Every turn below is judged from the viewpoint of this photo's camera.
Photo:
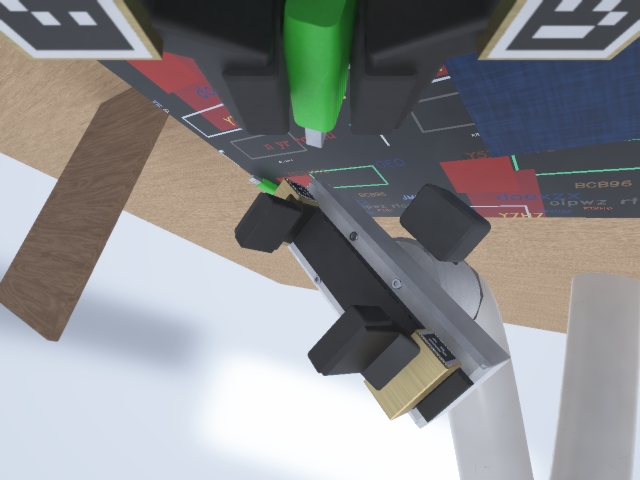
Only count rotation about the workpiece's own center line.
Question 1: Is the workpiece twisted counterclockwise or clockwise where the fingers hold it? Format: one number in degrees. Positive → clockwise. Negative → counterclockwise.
17
